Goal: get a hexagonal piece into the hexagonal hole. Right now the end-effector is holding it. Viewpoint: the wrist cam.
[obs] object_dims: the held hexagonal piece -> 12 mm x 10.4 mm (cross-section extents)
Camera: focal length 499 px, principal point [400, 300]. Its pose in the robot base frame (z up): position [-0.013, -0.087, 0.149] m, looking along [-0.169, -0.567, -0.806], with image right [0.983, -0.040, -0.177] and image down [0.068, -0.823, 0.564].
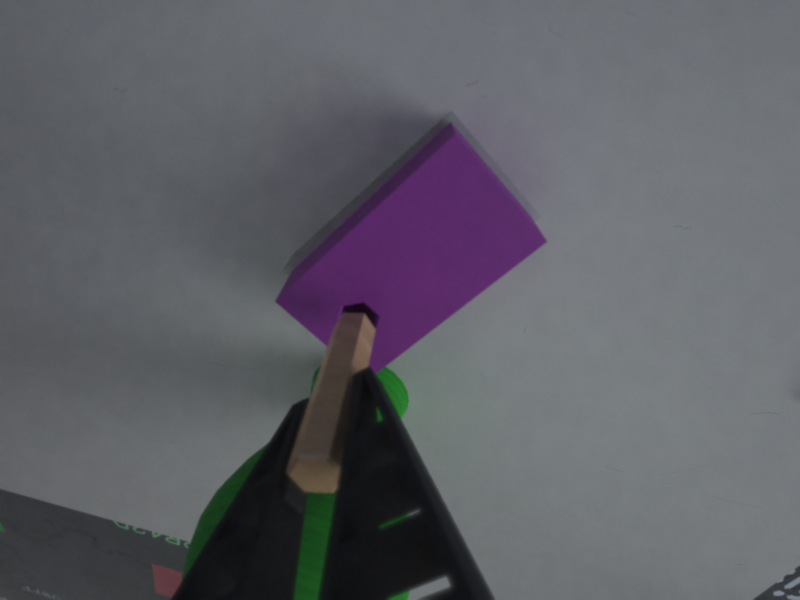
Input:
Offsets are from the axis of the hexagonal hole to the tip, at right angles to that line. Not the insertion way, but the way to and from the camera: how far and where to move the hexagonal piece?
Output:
2.5 mm farther from the camera
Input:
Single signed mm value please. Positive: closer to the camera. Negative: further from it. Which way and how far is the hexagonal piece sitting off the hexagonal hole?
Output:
2.5
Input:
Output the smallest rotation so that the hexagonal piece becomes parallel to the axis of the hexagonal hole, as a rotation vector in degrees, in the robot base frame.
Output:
[-2, 2, 0]
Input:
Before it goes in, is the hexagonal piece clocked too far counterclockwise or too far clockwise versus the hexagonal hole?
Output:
clockwise
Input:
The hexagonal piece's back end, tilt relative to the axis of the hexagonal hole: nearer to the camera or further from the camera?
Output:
Further
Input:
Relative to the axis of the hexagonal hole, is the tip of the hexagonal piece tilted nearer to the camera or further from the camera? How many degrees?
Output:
Nearer, 3°
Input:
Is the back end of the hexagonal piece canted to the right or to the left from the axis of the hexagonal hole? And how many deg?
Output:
Left, 1°
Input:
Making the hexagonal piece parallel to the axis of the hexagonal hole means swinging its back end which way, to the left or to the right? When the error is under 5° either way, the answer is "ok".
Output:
ok
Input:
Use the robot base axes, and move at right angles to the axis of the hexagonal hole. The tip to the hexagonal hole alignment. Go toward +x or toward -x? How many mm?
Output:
-x, 0.3 mm
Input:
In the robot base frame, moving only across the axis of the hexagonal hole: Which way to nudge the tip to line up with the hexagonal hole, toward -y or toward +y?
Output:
-y
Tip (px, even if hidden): [354, 327]
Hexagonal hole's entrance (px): [357, 320]
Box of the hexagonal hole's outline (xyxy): [338, 303, 376, 336]
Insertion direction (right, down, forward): [0.04, -0.46, 0.89]
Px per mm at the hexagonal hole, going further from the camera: 2.9
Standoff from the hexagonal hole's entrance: 8.3 mm
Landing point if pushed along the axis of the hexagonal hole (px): [358, 313]
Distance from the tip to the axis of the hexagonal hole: 2.6 mm
